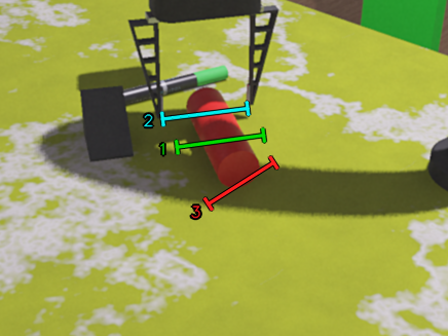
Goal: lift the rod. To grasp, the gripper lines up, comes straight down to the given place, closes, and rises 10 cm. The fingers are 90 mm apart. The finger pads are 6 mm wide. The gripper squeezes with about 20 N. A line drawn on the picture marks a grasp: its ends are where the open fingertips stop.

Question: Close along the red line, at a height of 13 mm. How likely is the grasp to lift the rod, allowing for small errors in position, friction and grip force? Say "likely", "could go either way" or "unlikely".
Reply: unlikely
